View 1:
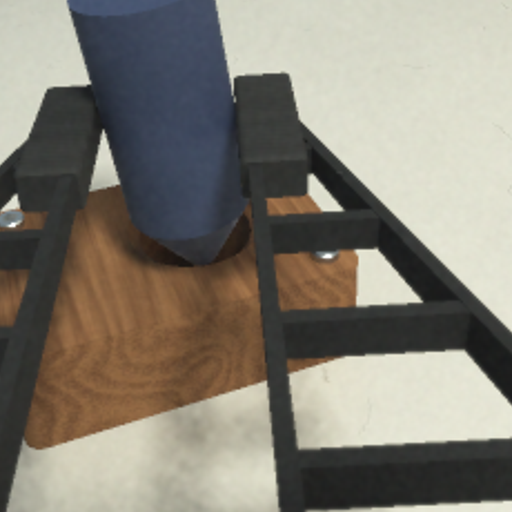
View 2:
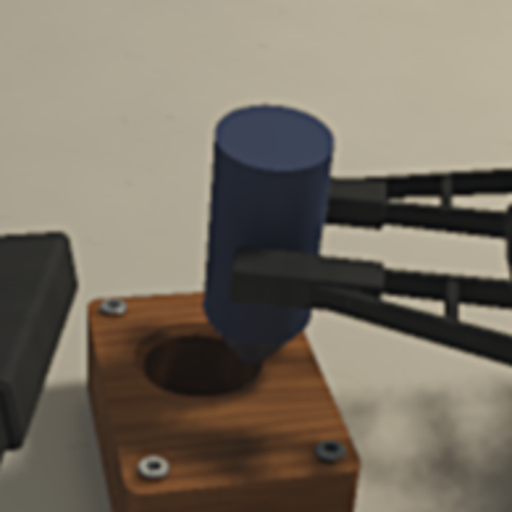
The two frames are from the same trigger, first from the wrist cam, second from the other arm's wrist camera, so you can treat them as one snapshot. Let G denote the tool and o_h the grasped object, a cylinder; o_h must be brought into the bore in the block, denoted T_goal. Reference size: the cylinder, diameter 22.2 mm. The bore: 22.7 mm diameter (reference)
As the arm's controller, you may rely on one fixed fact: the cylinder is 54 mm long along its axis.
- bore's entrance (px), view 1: [194, 223]
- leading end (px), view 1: [202, 256]
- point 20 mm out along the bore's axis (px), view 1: [186, 137]
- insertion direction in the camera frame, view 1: [0.06, 0.86, 0.50]
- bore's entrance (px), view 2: [198, 358]
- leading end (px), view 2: [252, 357]
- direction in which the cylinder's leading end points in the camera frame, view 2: [-0.13, 0.76, 0.64]
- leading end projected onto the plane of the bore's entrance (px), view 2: [252, 358]
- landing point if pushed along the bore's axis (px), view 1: [203, 258]
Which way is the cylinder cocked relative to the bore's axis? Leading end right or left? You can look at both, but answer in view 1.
right
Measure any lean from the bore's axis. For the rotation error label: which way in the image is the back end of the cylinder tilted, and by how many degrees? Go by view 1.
Left, 6°
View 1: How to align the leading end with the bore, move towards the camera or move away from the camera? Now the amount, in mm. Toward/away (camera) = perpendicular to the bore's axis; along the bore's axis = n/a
away, 11.1 mm
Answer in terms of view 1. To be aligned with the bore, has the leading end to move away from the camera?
yes
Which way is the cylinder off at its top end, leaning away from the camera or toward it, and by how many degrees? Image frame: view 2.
Toward the camera, 6°
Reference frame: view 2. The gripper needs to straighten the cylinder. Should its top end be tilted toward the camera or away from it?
away
